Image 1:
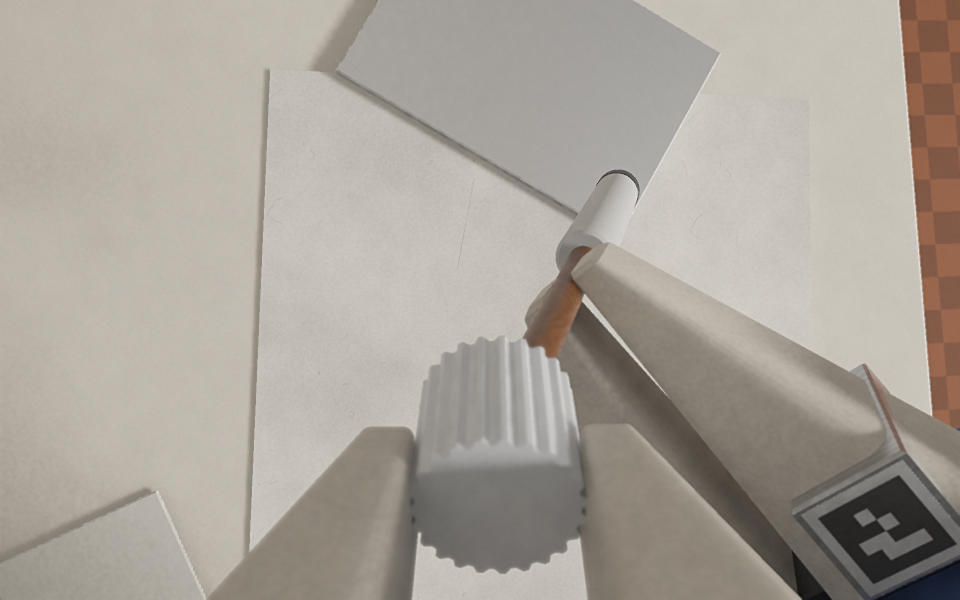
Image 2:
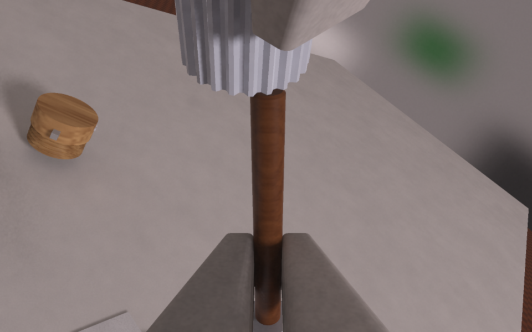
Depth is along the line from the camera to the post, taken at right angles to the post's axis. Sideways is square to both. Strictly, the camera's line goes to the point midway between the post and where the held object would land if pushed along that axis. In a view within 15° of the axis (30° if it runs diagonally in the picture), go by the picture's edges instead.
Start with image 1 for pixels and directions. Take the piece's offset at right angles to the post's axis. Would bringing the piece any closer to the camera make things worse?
No
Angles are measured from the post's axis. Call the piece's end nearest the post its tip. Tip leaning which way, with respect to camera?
Toward the camera.
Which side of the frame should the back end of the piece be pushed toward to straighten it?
Left
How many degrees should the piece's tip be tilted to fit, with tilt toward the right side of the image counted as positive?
17°
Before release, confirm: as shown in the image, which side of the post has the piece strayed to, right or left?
Left
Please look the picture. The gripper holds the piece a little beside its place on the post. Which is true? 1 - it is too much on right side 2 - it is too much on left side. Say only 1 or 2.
2
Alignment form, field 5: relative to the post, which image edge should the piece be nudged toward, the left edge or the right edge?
Right edge
